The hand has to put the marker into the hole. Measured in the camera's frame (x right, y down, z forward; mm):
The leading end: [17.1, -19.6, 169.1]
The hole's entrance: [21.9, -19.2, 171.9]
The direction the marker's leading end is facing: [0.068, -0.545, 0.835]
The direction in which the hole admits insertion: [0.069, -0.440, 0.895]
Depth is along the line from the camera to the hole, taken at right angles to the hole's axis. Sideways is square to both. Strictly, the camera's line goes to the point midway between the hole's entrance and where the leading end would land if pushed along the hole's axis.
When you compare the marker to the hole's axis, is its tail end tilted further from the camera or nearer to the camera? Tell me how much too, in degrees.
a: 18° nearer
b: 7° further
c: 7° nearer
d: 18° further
b
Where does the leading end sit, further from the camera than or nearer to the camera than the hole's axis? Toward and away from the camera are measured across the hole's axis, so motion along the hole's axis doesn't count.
Nearer
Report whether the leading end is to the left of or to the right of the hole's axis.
Left
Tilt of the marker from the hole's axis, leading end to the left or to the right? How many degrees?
1° right
